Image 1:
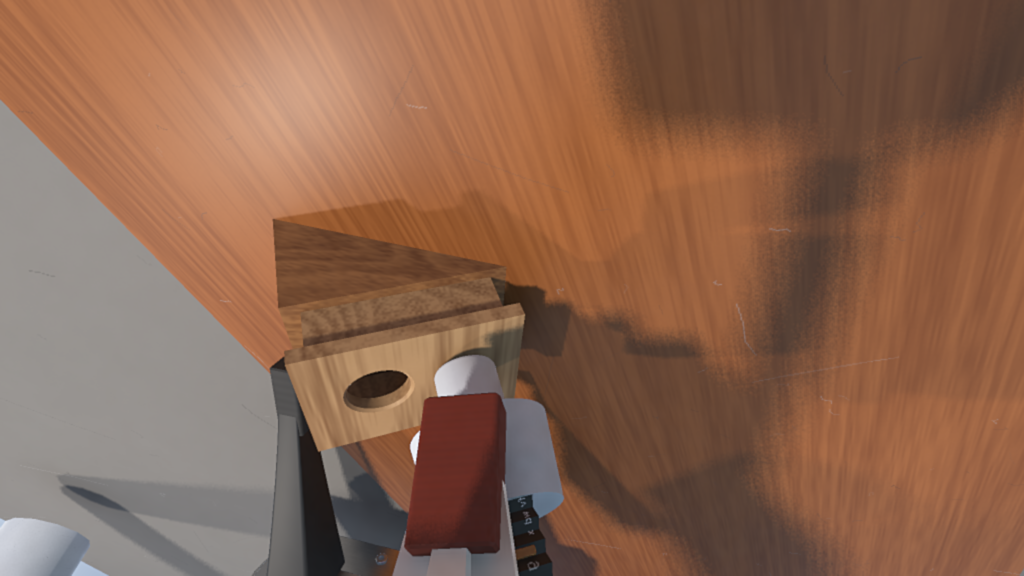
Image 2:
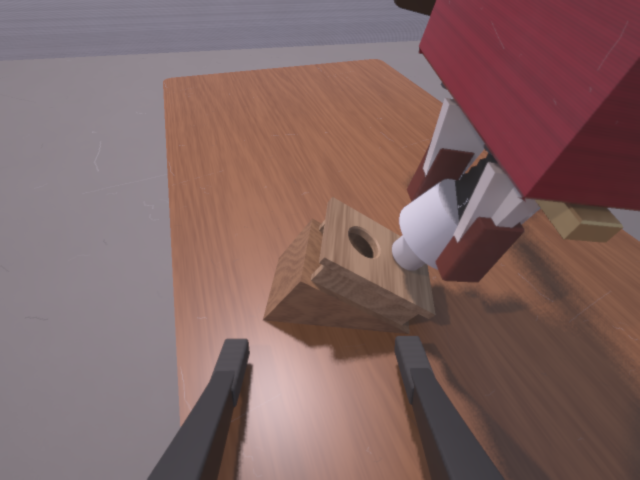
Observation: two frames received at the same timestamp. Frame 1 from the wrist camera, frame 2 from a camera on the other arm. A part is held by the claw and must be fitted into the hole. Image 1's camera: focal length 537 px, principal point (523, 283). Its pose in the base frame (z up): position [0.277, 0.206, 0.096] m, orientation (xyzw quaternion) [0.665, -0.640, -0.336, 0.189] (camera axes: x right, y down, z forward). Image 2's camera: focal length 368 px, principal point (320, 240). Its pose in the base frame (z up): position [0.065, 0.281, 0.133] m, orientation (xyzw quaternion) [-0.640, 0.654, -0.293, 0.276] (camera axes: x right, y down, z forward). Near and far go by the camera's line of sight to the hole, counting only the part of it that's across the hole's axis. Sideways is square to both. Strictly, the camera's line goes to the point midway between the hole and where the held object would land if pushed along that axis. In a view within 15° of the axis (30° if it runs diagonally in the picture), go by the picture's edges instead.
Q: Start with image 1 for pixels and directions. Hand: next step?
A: Tilt the part's tail end 3.0° right and 7.0° closer to the camera, pivoting on its tip. Shift the part 20.2 mm left and 1.2 mm farther from the camera. Then push it straight in.
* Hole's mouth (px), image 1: (379, 392)
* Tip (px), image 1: (464, 370)
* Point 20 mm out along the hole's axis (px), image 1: (394, 469)
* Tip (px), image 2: (405, 255)
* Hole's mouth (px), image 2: (364, 242)
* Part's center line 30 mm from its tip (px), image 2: (458, 215)
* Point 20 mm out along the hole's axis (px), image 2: (397, 210)
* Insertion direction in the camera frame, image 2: [-0.53, 0.59, 0.61]
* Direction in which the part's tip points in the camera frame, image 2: [-0.48, 0.52, 0.71]
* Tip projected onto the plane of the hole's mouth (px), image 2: (402, 258)
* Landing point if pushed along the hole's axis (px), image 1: (462, 365)
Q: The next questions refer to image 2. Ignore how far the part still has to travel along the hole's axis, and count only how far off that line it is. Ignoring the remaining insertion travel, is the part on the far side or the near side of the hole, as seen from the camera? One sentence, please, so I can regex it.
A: It is on the far side.
